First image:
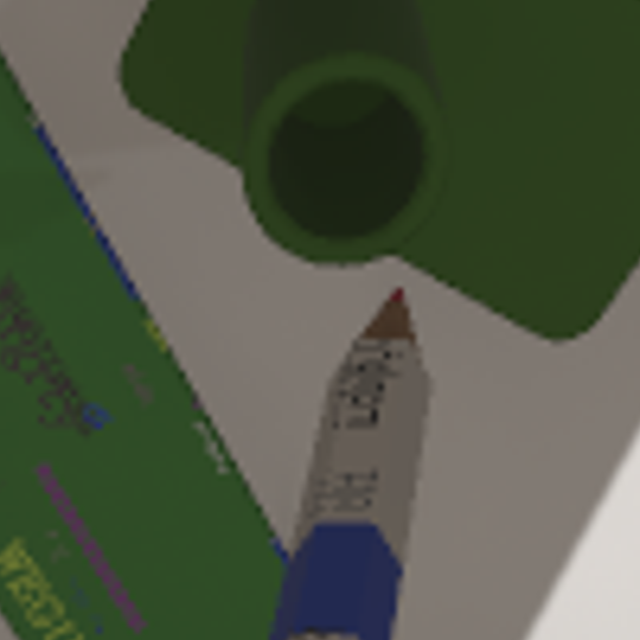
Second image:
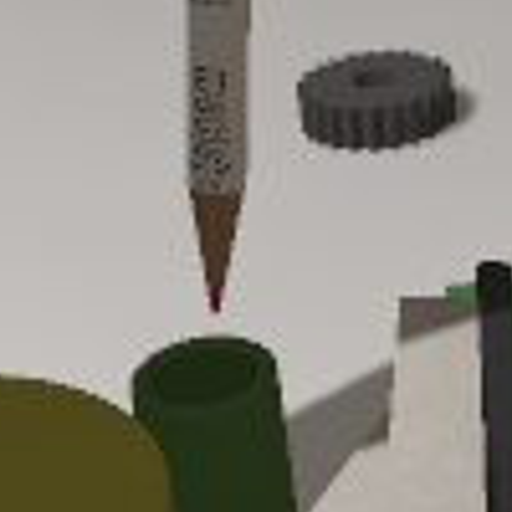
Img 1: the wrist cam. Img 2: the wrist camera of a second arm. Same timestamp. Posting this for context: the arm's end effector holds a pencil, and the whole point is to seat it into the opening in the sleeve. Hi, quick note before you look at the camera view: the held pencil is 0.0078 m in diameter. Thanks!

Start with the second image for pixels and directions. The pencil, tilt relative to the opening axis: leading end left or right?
left
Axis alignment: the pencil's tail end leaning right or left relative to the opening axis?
right
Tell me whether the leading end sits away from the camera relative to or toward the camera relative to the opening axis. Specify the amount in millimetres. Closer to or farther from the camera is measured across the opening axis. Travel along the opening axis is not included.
10.9 mm away
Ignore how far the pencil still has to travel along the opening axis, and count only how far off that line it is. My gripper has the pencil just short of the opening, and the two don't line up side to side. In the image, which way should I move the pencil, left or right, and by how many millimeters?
Left, 2.4 mm
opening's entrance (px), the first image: (346, 163)
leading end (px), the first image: (398, 292)
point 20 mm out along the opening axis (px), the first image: (353, 237)
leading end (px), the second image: (215, 313)
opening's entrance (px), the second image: (203, 372)
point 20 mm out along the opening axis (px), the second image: (178, 215)
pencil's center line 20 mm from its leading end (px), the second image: (217, 160)
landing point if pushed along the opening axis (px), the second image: (216, 322)
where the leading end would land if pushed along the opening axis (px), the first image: (397, 287)
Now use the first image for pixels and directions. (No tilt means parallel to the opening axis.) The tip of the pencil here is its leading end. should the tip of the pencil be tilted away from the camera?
yes
